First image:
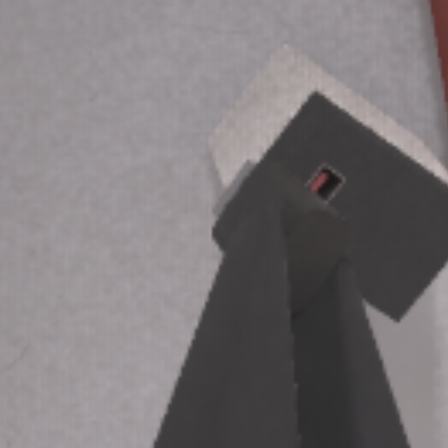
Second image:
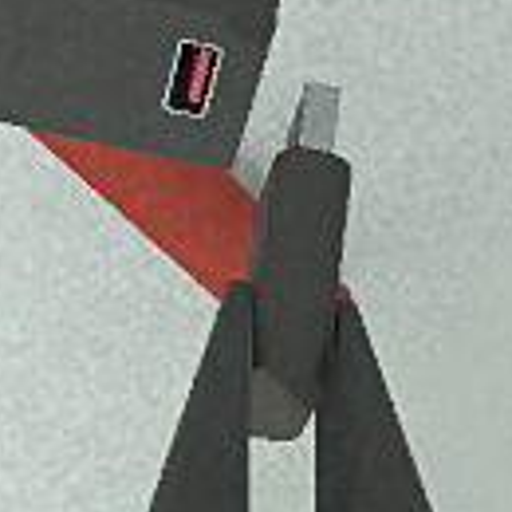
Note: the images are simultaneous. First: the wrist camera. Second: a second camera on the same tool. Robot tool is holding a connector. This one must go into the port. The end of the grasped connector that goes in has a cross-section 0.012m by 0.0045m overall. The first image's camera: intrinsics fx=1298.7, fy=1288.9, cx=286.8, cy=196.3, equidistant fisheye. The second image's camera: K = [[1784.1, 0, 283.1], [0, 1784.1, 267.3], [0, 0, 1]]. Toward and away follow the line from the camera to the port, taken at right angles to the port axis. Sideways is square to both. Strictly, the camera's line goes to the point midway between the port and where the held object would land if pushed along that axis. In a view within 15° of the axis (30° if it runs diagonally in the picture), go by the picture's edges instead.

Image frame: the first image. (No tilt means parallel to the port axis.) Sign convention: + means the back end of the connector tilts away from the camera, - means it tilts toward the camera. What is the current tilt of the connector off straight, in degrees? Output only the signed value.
-2.8

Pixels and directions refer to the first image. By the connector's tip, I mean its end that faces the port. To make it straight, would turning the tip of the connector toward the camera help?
Yes

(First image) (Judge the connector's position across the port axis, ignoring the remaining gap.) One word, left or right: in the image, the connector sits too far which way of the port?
left

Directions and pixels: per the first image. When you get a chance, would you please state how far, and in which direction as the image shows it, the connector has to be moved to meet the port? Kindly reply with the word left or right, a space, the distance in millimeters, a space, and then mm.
right 12 mm

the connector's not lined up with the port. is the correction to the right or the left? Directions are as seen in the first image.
to the right

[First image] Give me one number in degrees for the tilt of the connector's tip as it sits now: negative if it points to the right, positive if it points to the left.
+7.6°

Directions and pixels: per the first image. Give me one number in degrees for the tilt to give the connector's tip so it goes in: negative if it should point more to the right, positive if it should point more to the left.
-7.6°

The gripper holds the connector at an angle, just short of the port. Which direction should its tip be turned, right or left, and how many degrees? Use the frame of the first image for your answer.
Right, 7.6 degrees

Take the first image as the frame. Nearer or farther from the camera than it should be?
nearer

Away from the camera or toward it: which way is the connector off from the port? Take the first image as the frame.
toward
